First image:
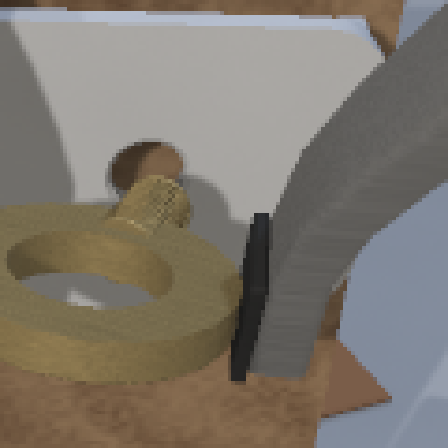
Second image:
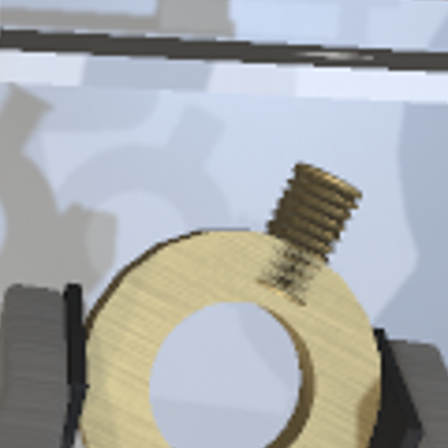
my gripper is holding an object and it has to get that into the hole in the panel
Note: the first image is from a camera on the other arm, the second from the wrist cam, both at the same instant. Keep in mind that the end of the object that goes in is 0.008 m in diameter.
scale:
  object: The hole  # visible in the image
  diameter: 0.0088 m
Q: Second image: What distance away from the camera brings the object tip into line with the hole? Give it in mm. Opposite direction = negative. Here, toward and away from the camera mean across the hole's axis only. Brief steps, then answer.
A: The second image: leading end at [329, 178], hole at [331, 81]
The first image: leading end at [159, 208], hole at [148, 177]
Let g be the gap along the axis, d the offset away from the second image's camera, and s the offset to the right in the second image
s ≈ 0.7 mm
In the second image it looks 10.0 mm out along the axis: 1.0 g - 0.07 d = 10.0
In the first image it looks 3.6 mm out along the axis: 0.55 g + 0.83 d - 0.03 s = 3.6
Solving: g = 9.8 mm, d = -2.2 mm
So: +2.2
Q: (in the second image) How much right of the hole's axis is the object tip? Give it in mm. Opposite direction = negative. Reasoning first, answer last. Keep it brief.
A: Leading end at [329, 178], hole at [331, 81]
Gap along the axis ≈ 9.9 mm
Pushed straight in, it lands at [337, 83]
Its miss has a component of 6.7 px right
Scale that way ≈ 9.81 px/mm
Offset = 6.7 / 9.81 = 0.7 mm
So: +0.7
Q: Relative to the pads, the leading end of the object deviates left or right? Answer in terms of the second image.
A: Right
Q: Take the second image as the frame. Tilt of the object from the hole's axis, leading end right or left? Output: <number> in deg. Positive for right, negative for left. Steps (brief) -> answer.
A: Leading end at [329, 178]
20 mm back along its center line: [242, 352]
If it were straight, that would be at [313, 365]
The difference has a component of 70.8 px left
At about 9.69 px/mm, that's 70.8 / 9.69 = 7.3 mm
Its rear end leans asin(7.3 / 20) = 21° that way, so its leading end points right
So: +21
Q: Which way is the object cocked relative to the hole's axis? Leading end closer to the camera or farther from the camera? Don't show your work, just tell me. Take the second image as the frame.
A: Farther
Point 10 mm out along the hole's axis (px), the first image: [157, 226]
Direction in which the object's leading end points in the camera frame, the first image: [0.37, -0.46, 0.80]
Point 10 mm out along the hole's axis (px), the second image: [323, 176]
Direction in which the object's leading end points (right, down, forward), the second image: [0.46, -0.89, 0.08]
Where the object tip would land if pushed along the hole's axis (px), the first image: [150, 160]
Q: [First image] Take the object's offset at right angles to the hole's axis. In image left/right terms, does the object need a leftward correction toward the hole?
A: Yes
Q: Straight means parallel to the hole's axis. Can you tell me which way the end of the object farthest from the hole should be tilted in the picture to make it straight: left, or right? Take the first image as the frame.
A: Right
